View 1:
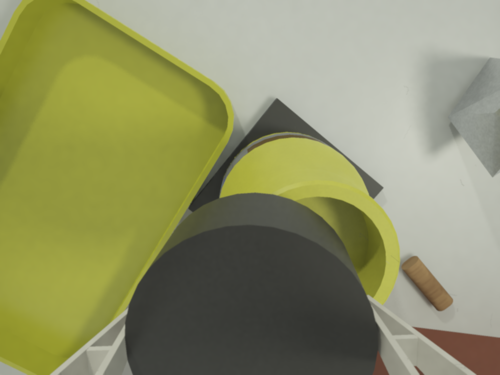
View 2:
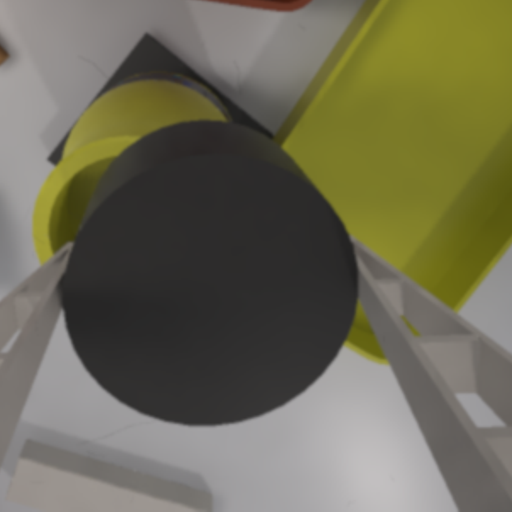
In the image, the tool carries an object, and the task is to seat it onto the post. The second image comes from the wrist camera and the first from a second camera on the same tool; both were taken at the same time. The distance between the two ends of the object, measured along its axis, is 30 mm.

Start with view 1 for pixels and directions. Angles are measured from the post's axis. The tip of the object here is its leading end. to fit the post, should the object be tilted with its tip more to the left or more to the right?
left

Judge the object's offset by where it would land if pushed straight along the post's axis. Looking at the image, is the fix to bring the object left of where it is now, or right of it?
The fix is to bring it right.
